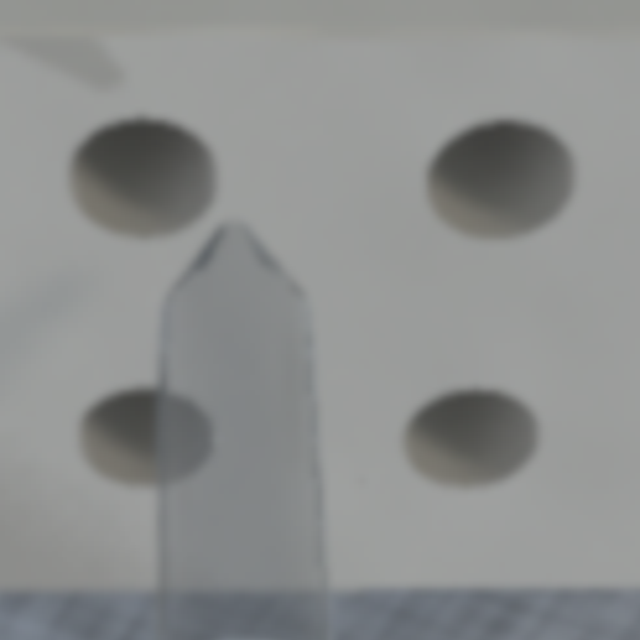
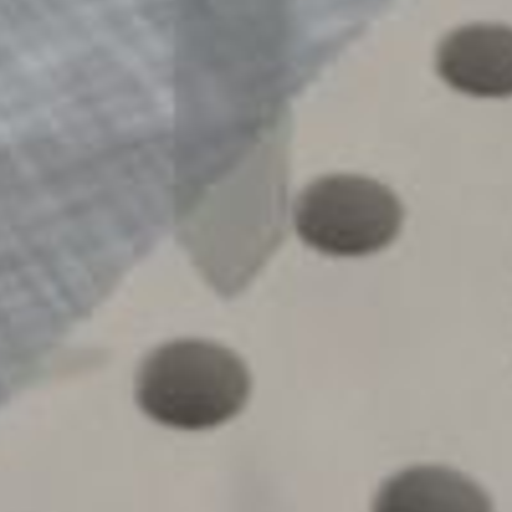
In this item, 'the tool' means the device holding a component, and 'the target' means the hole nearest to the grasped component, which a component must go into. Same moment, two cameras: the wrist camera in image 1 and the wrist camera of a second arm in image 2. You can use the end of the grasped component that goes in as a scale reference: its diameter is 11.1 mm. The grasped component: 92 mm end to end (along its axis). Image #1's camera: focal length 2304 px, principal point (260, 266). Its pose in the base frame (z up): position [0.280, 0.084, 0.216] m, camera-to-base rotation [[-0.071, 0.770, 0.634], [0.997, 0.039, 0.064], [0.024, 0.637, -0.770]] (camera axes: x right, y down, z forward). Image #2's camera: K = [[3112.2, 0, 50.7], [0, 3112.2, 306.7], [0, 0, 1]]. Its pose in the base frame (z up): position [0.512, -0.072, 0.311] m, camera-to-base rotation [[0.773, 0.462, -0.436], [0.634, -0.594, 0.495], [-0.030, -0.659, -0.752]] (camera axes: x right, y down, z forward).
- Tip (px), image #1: (233, 235)
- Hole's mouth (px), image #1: (143, 179)
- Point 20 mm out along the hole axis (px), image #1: (139, 348)
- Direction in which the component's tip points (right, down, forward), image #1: [-0.02, -0.64, 0.77]
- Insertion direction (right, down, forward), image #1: [-0.02, -0.64, 0.77]
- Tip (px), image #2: (228, 289)
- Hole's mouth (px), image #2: (191, 383)
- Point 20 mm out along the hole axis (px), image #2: (192, 249)
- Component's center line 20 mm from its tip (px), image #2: (231, 149)
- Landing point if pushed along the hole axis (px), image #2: (227, 338)
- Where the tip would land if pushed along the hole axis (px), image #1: (232, 175)
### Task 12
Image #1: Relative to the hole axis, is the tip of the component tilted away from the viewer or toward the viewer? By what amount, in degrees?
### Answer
0°
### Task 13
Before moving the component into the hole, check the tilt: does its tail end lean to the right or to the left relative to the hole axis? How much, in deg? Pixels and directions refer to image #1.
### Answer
0°
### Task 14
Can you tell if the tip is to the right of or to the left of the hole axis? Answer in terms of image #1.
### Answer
Right
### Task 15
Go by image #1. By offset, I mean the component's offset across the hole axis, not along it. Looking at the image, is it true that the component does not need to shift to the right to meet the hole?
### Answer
Yes
